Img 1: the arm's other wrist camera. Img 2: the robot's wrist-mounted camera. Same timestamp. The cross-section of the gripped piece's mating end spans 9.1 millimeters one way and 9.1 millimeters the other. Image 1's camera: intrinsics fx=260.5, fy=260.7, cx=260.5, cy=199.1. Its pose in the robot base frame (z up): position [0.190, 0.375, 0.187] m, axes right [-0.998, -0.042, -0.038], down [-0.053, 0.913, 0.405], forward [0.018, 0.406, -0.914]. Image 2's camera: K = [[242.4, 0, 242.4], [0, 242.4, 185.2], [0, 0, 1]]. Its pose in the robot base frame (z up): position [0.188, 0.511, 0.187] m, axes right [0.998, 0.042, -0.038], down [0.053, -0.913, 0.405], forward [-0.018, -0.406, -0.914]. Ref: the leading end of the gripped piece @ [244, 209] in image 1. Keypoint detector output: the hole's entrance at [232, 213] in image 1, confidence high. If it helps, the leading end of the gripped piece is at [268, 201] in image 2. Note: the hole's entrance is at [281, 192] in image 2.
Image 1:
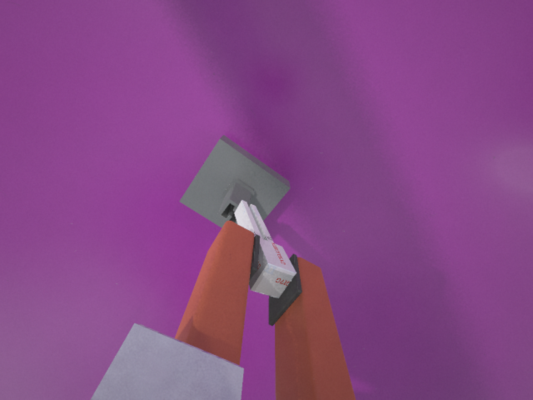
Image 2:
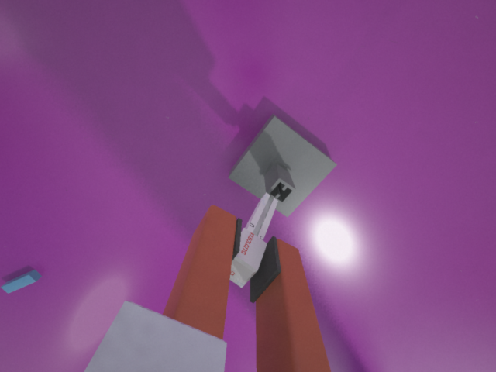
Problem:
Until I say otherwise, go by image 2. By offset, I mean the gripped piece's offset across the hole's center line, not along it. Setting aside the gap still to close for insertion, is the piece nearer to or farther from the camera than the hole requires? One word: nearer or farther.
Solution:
farther
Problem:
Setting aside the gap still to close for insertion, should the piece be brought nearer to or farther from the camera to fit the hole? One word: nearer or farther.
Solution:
nearer
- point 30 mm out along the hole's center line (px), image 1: [224, 241]
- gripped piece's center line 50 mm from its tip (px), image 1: [265, 261]
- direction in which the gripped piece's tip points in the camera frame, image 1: [-0.22, -0.39, 0.89]
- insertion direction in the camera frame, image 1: [0.04, -0.40, 0.91]
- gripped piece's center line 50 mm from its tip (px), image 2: [245, 251]
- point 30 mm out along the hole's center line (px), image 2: [287, 217]
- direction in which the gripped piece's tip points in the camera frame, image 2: [0.30, -0.39, 0.87]
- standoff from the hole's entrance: 3.5 mm
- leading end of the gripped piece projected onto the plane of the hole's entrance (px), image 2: [268, 198]
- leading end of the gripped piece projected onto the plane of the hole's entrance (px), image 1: [245, 206]
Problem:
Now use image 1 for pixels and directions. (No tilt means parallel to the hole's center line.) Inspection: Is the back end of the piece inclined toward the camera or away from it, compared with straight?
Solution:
The back end is inclined 4° toward the camera.
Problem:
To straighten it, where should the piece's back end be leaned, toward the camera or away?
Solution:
It should be leaned away from the camera.
